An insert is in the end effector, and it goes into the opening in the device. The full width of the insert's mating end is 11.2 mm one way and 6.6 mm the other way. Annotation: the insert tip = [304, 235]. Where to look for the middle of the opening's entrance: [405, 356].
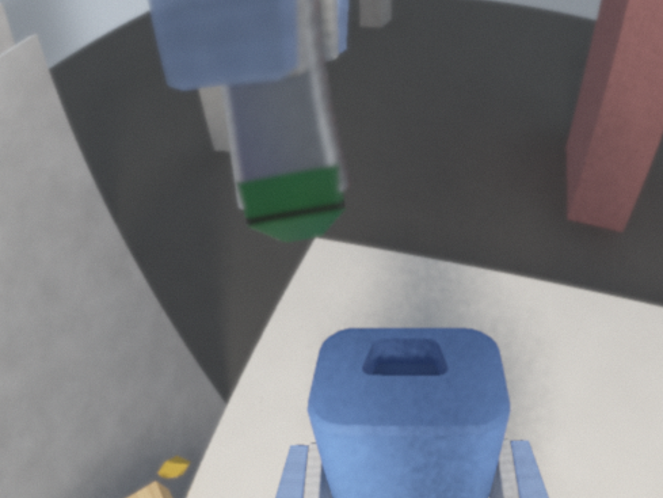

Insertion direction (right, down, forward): [-0.03, 0.79, 0.61]
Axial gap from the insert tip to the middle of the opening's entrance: 22 mm
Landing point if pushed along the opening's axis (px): [325, 369]
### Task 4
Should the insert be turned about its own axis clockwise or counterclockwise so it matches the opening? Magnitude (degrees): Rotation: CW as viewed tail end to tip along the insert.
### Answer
6 deg clockwise
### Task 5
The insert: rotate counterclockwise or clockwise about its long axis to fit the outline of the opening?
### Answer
Clockwise
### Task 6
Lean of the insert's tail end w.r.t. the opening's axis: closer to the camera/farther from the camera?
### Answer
Farther
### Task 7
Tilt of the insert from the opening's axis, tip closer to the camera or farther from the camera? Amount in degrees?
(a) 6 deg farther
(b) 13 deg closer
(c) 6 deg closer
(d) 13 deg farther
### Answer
c
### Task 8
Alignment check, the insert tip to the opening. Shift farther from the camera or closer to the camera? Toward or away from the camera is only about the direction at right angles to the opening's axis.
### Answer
Farther
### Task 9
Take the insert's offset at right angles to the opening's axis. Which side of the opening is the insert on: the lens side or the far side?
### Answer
the lens side
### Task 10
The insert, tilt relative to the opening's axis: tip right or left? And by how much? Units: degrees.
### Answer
5 deg right
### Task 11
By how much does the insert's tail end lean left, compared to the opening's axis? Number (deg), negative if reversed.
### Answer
5
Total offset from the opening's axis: 12 mm
